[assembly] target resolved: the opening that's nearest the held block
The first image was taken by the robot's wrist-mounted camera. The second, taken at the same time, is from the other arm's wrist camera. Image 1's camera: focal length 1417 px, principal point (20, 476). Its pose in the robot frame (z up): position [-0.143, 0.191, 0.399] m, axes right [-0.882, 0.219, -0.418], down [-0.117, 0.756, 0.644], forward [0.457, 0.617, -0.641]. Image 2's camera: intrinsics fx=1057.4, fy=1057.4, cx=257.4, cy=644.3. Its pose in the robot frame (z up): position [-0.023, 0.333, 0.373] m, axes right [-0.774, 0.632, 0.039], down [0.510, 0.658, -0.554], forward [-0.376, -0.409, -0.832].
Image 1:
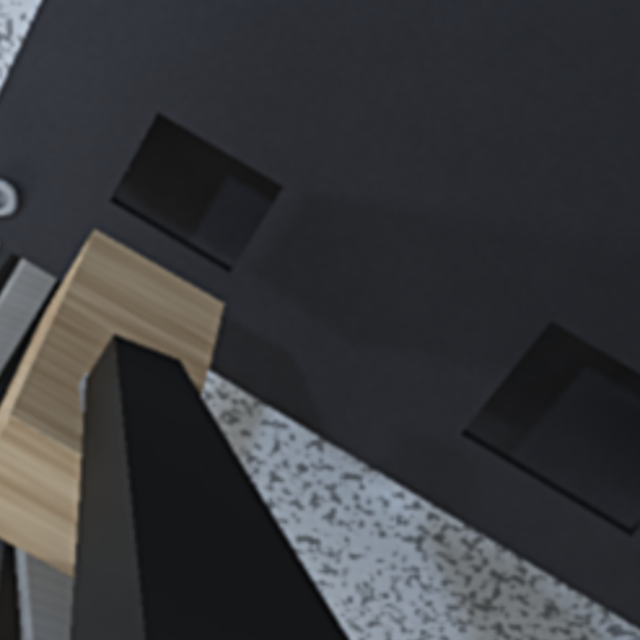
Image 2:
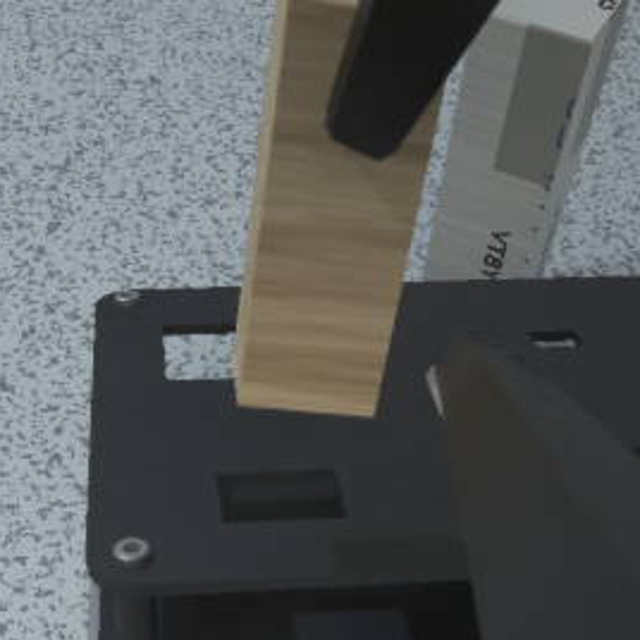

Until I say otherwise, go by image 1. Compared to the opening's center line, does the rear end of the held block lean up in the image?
no
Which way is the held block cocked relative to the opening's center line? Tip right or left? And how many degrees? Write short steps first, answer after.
Tip at (133, 307)
30 mm back along its center line: (78, 459)
If it were straight, that would be at (43, 438)
The difference has a component of 35.3 px right
At about 11.59 px/mm, that's 35.3 / 11.59 = 3.0 mm
Its rear end leans asin(3.0 / 30) = 6° that way, so its tip points left
Answer: left, 6°
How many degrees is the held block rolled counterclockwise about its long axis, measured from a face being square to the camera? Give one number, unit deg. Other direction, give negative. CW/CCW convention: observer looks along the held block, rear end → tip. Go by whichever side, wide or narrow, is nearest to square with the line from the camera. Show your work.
Across its tip, its midline runs from (69, 271) to (196, 343)
Square to the camera, that would run from (64, 283) to (202, 332)
So it's rolled about 11° clockwise
Answer: -11
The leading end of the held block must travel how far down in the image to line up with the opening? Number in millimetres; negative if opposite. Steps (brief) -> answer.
Tip at (133, 307), opening at (194, 194)
Gap along the axis ≈ 18.0 mm
Pushed straight in, it lands at (173, 249)
Its miss has a component of 57.0 px down in the image
Scale that way ≈ 8.73 px/mm
Offset = 57.0 / 8.73 = 6.5 mm
Answer: -6.5
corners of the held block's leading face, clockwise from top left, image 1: (94, 228), (224, 303), (169, 383), (45, 312)
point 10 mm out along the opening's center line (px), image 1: (173, 223)
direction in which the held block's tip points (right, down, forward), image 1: [0.22, -0.52, 0.82]
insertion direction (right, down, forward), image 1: [0.32, -0.46, 0.83]
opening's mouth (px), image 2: (280, 495)
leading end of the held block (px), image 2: (301, 389)
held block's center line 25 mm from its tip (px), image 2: (340, 150)
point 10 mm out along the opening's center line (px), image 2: (282, 424)
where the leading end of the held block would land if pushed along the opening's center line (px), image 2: (295, 524)
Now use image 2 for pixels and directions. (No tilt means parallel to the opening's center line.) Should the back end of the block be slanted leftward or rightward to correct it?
It should be slanted leftward.
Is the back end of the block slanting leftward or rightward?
It slants rightward.
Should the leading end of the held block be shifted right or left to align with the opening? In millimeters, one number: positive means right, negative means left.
-2.0
